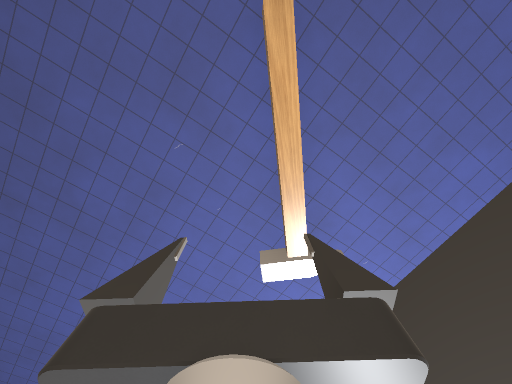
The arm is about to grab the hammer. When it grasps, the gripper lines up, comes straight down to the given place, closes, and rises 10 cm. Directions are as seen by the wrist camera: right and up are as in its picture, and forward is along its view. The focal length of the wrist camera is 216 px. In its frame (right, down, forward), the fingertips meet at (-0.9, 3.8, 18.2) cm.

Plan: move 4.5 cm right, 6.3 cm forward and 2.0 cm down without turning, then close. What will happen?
It's held firmly, and lifts cleanly.

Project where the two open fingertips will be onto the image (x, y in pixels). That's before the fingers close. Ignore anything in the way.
(244, 244) and (331, 242)
